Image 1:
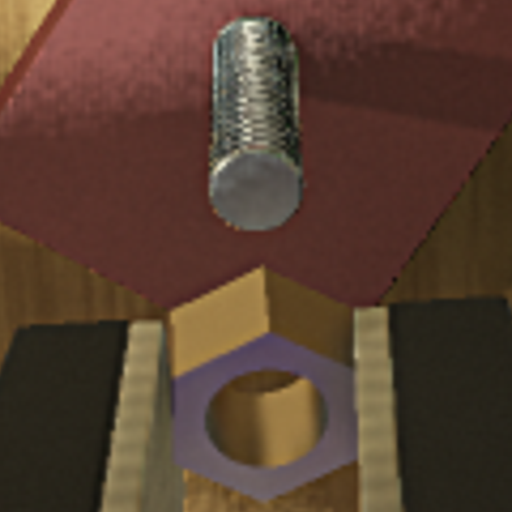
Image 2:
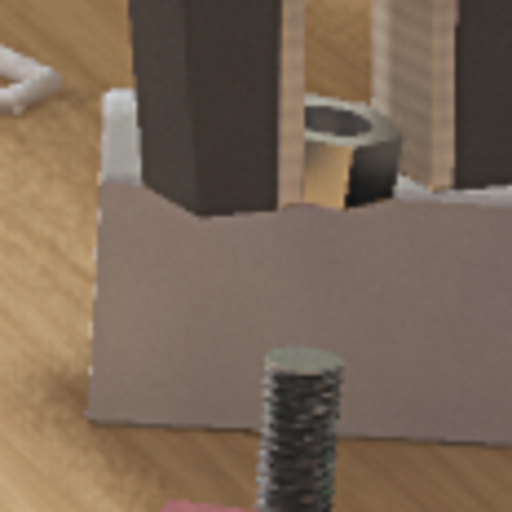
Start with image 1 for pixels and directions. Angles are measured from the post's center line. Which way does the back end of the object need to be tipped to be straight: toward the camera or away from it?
The back end needs to be tipped toward the camera.

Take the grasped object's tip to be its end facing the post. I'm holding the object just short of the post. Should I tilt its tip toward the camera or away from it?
Away from the camera.

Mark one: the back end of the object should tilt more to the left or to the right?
left

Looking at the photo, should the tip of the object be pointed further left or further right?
It should be pointed further right.

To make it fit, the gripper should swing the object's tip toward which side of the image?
Right

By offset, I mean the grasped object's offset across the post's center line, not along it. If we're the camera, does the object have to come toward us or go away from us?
toward us

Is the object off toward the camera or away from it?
away

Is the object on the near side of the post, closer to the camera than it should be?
No
